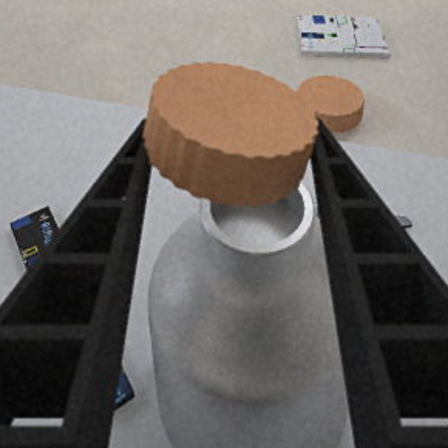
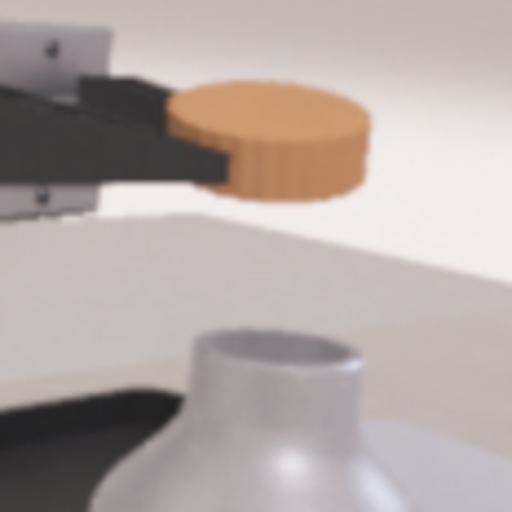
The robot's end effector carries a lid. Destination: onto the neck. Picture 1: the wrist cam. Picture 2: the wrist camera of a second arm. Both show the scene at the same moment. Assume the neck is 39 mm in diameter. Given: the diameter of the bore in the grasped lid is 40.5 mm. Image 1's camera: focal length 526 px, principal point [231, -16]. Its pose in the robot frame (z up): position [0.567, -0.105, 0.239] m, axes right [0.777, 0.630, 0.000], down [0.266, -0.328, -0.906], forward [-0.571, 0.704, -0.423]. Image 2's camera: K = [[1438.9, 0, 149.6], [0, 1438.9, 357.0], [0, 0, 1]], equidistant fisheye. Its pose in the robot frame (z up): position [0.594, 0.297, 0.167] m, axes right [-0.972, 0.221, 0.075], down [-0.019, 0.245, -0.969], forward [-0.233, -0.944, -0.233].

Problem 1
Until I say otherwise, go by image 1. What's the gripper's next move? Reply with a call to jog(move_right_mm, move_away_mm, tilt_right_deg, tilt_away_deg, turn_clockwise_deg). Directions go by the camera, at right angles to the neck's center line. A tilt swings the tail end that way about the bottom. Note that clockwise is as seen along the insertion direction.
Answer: jog(10.1, 14.7, -12, -7, 0)
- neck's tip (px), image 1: [257, 203]
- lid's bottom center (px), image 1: [224, 147]
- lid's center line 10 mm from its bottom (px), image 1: [232, 117]
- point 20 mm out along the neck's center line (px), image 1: [258, 158]
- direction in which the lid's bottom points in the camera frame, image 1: [-0.21, 0.93, 0.30]
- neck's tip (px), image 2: [278, 346]
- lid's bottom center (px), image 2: [266, 168]
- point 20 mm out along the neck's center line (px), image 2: [287, 258]
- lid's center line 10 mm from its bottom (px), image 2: [269, 127]
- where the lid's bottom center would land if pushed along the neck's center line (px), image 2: [252, 328]
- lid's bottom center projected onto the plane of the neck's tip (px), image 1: [225, 240]
